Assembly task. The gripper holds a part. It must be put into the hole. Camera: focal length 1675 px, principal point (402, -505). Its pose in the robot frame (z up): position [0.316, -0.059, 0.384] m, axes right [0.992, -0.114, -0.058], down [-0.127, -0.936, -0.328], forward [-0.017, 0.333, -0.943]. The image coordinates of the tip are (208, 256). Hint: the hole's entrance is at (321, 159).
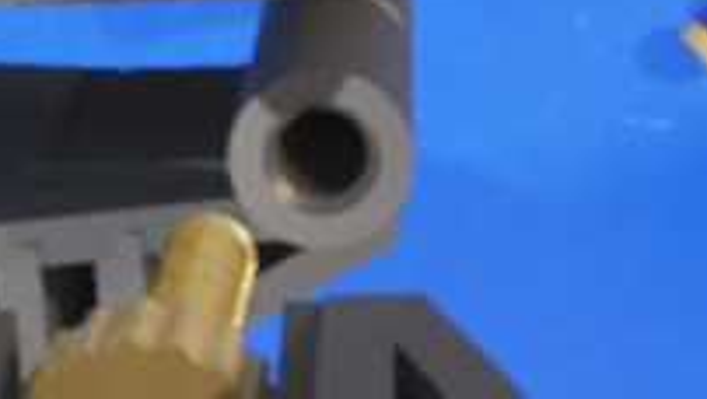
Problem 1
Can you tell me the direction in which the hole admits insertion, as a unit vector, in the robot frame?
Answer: [0.00, 0.41, -0.91]

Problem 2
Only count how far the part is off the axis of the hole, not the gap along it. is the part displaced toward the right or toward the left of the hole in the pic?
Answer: toward the left

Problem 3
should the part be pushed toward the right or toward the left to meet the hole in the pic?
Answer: toward the right

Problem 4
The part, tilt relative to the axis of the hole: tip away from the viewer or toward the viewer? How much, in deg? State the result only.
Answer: away, 4°

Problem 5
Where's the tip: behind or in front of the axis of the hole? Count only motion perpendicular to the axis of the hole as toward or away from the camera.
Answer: behind

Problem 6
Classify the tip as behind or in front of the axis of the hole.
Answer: behind

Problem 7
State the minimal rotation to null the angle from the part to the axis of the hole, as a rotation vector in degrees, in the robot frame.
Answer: [4, 1, 0]
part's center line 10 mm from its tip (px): (177, 355)
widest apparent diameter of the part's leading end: 91 px
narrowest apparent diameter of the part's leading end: 89 px
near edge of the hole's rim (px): (329, 114)
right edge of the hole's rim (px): (367, 167)
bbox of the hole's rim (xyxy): [274, 113, 368, 204]
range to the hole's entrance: 10.5 cm
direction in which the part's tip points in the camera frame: [0.03, -0.01, 1.00]
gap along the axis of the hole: 9 mm
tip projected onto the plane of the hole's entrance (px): (226, 178)
